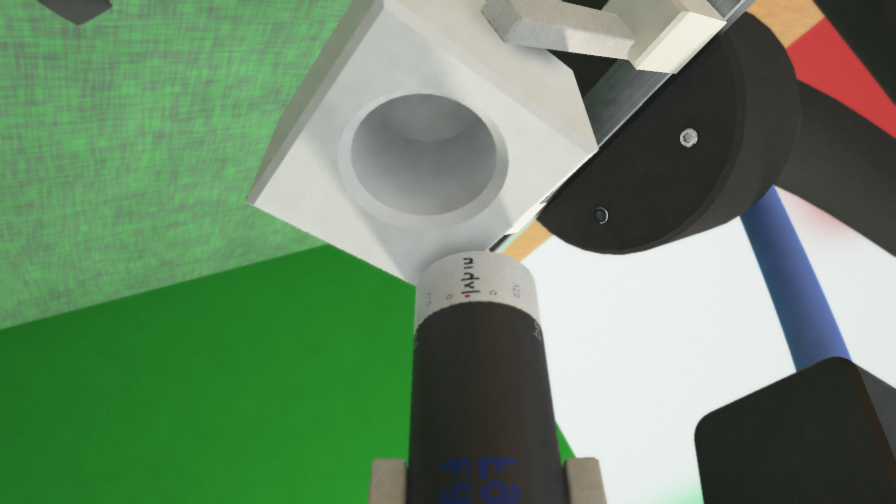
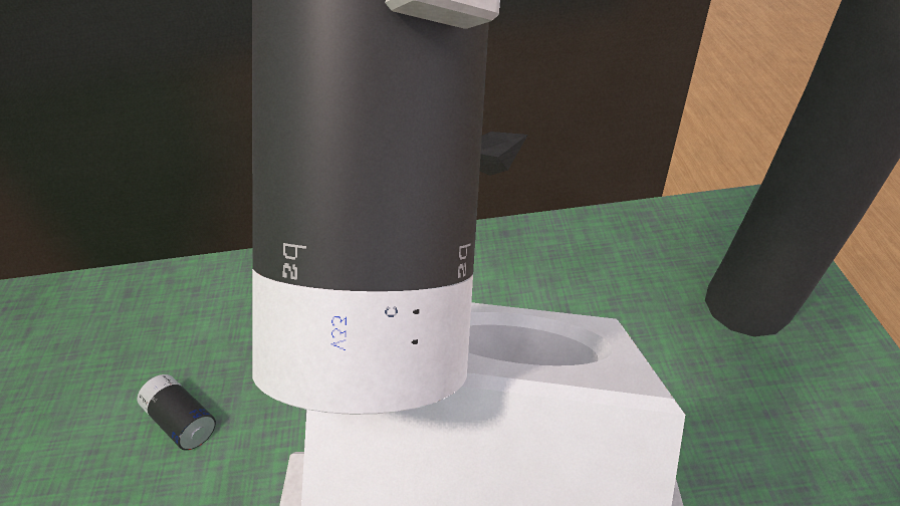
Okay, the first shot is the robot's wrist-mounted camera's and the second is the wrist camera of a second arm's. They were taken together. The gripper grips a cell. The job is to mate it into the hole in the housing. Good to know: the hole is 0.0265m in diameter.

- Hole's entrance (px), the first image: (423,166)
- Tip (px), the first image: (475,290)
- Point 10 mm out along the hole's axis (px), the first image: (421,201)
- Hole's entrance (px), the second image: (519,334)
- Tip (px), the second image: (362,370)
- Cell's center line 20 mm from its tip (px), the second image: (367,210)
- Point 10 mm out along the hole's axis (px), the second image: (525,276)
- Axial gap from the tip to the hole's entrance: 0.6 mm
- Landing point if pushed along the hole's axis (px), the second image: (362,375)
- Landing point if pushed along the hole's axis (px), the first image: (475,288)
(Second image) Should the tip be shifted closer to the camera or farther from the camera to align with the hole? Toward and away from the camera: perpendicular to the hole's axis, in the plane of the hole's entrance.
Farther
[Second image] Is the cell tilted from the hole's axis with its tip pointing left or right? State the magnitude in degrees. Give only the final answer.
2 deg right
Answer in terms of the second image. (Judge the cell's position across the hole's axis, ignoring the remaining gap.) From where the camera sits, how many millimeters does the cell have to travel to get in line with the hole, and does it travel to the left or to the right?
21.9 mm, to the right
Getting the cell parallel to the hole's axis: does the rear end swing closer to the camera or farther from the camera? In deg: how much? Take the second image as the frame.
1 deg farther
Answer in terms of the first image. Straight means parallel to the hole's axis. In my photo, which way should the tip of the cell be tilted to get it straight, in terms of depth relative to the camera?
Away from the camera
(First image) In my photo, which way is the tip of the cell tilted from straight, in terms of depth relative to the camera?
Toward the camera
